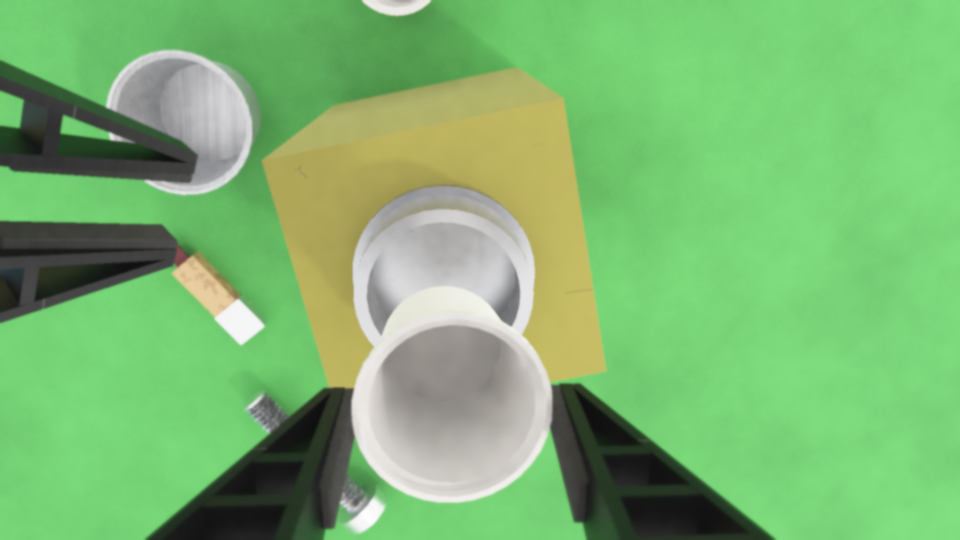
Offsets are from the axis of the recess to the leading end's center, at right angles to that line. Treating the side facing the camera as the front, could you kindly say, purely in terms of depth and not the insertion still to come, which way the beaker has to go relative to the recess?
Toward the front
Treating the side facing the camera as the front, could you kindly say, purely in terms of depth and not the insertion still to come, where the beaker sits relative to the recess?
Behind it
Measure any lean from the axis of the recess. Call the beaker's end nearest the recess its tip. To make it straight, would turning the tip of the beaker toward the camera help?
Yes
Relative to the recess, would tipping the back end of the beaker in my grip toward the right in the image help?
No
